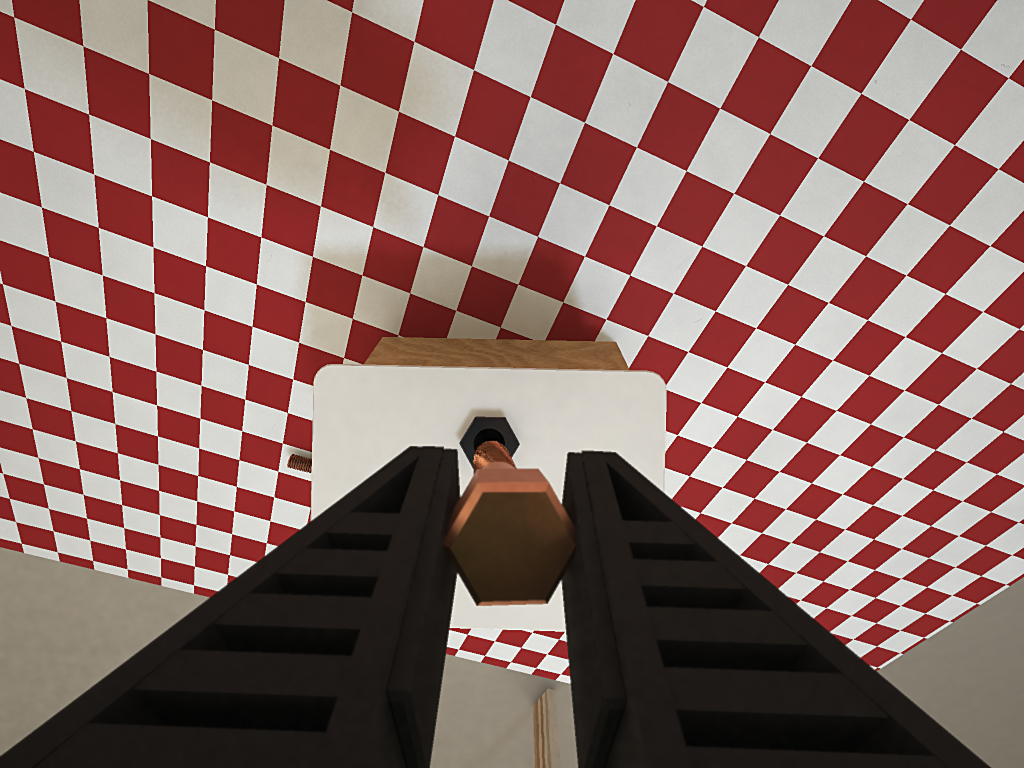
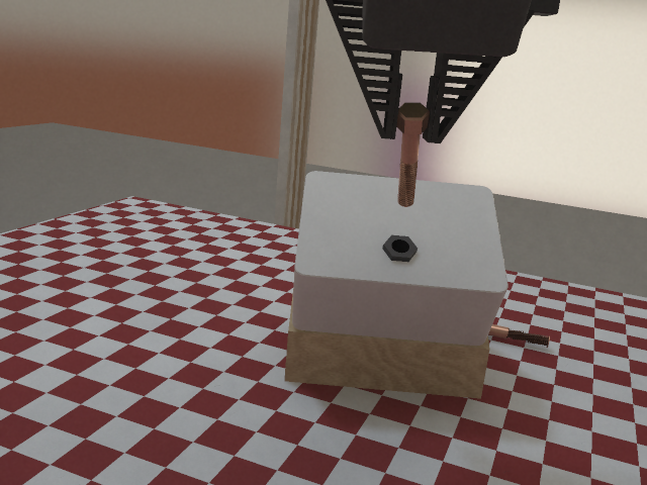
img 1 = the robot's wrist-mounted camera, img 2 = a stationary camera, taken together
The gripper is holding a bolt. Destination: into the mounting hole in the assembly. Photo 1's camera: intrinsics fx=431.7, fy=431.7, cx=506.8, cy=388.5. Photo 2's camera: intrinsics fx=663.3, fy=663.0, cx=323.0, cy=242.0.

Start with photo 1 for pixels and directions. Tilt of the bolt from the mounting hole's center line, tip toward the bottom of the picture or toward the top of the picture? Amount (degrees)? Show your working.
Tip at [491, 458]
50 mm back along its center line: [511, 536]
If it were straight, that would be at [466, 535]
The difference has a component of 1.4 px toward the bottom of the picture
At about 9.46 px/mm, that's 1.4 / 9.46 = 0.1 mm
Its rear end leans asin(0.1 / 50) = 0° that way
Answer: 0°
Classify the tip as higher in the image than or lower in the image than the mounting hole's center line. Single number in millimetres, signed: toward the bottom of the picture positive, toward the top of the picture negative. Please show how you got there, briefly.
Tip at [491, 458], mounting hole at [489, 444]
Gap along the axis ≈ 32.3 mm
Pushed straight in, it lands at [497, 440]
Its miss has a component of 3.9 px toward the top of the picture
Scale that way ≈ 3.38 px/mm
Offset = 3.9 / 3.38 = 1.2 mm
Answer: -1.2
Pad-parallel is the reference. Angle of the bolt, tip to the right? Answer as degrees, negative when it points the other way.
-5
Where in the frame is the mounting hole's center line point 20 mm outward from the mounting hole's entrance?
[484, 454]
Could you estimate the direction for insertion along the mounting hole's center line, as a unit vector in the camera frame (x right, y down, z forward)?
[0.02, 0.00, 1.00]
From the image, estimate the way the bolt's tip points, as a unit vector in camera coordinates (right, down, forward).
[-0.08, -0.01, 1.00]
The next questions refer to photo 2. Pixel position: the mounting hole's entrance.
[400, 246]
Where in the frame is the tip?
[405, 201]
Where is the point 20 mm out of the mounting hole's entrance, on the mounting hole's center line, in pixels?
[406, 218]
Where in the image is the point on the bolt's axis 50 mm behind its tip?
[412, 115]
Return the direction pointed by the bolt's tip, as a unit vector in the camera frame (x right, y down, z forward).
[0.03, 0.69, 0.73]
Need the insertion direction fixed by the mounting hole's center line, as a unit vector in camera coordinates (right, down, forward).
[-0.06, 0.68, 0.73]
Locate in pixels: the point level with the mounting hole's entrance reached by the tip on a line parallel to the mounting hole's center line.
[396, 247]
